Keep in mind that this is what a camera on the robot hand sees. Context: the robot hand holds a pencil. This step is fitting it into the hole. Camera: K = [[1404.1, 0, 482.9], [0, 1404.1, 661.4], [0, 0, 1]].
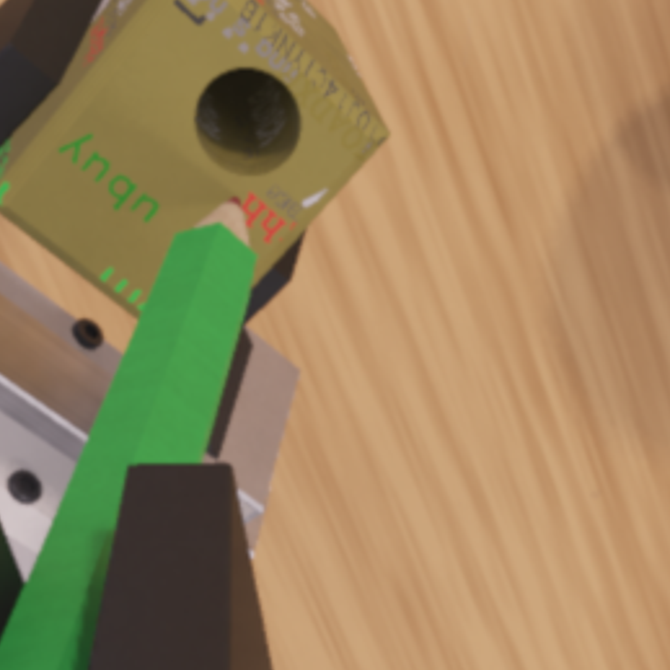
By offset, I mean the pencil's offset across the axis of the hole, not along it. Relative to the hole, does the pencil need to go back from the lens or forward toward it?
Forward toward the lens, 7.4 mm.
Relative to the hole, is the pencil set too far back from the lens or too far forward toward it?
Too far back from the lens, 7.4 mm.
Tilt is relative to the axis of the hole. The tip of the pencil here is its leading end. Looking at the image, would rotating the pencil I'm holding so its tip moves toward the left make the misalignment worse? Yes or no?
No
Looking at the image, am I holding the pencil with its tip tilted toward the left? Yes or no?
No
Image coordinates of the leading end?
[235, 200]
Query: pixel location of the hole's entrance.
[248, 122]
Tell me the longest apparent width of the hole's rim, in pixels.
110 px
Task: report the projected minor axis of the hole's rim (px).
105 px
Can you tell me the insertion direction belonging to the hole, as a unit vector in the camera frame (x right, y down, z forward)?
[-0.20, -0.58, 0.79]
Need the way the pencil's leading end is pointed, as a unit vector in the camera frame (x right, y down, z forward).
[-0.02, -0.61, 0.79]
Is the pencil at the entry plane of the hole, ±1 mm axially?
yes
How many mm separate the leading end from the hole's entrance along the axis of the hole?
0.6 mm
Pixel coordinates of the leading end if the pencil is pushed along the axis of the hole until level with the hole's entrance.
[235, 198]
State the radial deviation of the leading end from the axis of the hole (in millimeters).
8.0 mm
